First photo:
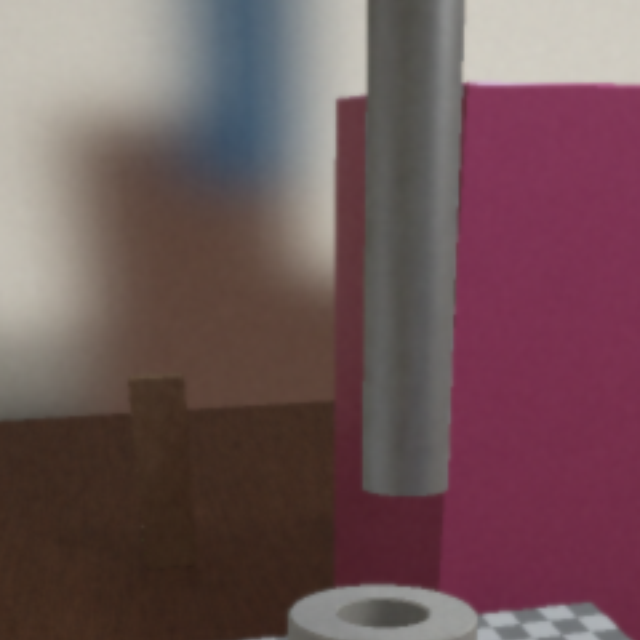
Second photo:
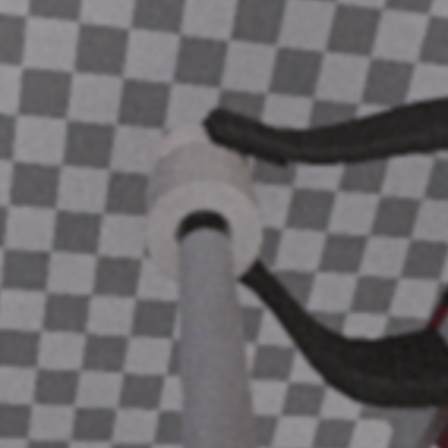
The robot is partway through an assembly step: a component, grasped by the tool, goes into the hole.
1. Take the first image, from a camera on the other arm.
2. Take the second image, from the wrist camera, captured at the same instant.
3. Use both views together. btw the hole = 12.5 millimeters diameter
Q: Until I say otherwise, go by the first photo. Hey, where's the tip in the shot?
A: (404, 487)

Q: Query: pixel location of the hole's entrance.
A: (382, 611)

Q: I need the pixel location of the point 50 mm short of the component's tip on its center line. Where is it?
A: (414, 62)

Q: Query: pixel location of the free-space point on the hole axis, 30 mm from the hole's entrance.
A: (386, 385)

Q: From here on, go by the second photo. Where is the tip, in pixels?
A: (205, 254)

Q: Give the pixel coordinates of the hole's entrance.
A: (203, 236)

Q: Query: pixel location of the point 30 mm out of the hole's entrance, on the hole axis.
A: (208, 296)

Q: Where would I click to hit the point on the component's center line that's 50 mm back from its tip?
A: (214, 377)

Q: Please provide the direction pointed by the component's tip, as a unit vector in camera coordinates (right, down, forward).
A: [0.00, -0.45, 0.89]

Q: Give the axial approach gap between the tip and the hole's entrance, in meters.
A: 0.017 m

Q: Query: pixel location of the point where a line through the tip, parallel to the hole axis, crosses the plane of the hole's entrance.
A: (203, 223)

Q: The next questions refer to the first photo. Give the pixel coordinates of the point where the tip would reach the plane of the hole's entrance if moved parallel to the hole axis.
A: (401, 608)

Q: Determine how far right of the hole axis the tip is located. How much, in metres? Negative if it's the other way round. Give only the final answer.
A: 0.003

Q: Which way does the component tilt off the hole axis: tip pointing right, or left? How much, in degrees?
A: 0°
